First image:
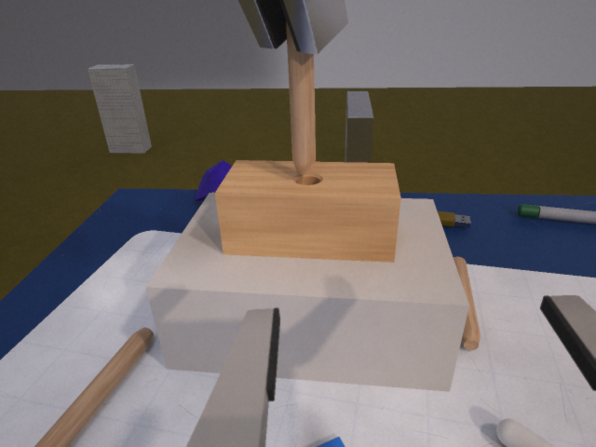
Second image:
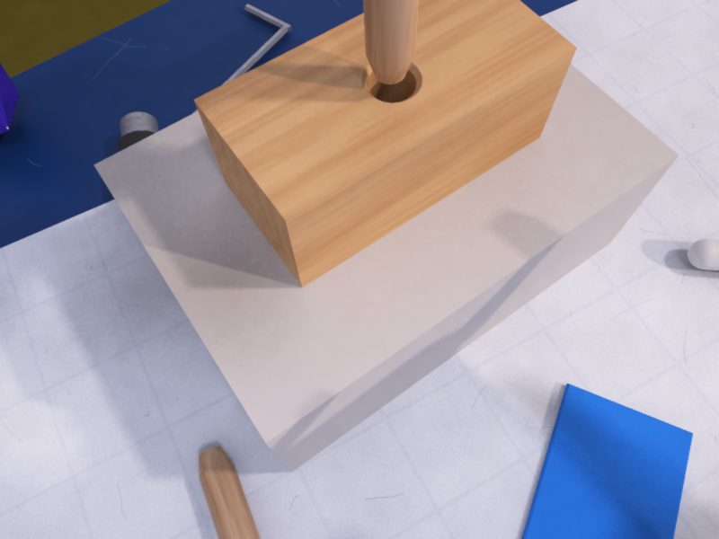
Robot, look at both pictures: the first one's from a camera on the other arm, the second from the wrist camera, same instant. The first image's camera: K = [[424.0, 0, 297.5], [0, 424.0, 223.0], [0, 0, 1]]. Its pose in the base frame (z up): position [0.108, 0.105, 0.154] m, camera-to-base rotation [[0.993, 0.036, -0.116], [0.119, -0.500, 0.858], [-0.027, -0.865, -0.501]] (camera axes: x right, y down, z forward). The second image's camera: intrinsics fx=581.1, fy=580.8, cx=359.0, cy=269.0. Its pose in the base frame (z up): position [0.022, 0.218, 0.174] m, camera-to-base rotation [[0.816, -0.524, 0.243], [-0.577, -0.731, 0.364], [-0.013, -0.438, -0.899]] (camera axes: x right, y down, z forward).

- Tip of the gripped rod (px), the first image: (304, 172)
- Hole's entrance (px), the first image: (307, 178)
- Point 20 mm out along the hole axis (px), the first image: (307, 140)
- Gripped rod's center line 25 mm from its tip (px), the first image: (302, 122)
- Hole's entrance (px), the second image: (391, 79)
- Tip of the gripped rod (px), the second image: (390, 72)
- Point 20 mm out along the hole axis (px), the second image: (395, 11)
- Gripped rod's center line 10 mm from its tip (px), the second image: (390, 39)
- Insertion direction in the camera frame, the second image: [0.01, 0.44, 0.90]
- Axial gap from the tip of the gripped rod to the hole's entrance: 4.1 mm
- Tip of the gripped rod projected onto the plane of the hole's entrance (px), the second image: (389, 84)
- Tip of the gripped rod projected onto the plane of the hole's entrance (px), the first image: (304, 179)
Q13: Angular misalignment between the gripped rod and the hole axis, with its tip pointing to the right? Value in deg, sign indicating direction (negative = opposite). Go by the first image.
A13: 0.7
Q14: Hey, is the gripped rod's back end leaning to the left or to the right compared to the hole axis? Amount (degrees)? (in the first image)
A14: 0.7° left
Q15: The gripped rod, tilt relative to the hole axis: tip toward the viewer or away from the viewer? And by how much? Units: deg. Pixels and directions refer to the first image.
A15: 1.4° toward
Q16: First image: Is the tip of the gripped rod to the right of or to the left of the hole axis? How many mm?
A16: 1.6 mm left
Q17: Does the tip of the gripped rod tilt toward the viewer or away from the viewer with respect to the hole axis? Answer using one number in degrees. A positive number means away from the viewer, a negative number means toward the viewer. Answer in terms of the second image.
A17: -0.5
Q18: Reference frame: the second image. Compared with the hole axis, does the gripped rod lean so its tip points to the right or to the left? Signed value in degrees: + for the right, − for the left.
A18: 1.5
